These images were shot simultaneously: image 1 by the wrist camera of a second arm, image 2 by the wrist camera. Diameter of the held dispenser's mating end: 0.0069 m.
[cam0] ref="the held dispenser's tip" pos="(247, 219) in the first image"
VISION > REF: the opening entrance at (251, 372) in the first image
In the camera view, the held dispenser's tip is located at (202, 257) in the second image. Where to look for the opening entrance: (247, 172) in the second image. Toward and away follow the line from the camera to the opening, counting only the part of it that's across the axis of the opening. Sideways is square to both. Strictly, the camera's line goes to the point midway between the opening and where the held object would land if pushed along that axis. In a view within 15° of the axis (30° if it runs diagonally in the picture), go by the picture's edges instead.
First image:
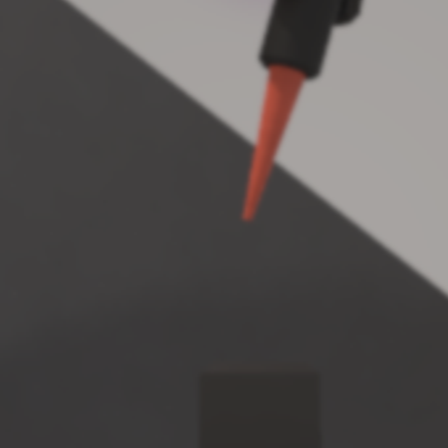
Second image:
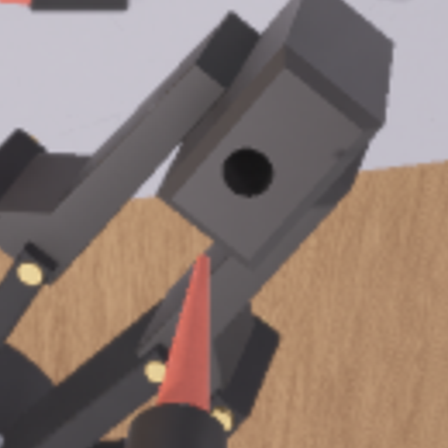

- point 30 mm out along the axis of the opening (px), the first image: (252, 212)
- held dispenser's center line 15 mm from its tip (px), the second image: (190, 345)
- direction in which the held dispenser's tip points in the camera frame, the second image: [0.02, -0.59, 0.81]
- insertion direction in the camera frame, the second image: [0.07, -0.26, 0.96]
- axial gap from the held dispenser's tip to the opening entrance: 27.6 mm
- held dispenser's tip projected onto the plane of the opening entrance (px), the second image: (232, 181)
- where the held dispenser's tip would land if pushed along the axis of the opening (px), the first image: (246, 369)

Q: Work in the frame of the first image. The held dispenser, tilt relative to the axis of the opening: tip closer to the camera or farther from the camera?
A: farther

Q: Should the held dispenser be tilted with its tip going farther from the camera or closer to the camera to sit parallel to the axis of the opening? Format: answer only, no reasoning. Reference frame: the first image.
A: closer

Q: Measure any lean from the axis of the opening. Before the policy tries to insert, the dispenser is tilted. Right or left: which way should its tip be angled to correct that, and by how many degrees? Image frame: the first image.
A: Right, 15 degrees

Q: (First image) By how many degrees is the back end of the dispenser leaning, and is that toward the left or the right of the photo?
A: 15°, toward the right.

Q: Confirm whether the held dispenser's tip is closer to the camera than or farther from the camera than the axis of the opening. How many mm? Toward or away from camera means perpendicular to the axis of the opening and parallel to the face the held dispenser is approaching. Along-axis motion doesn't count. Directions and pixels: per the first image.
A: 2.7 mm closer

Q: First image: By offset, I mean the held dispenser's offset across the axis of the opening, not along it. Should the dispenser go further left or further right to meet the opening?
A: right

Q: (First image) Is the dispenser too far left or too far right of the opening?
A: left

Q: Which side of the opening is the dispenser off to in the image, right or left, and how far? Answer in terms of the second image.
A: Left, 1.7 mm
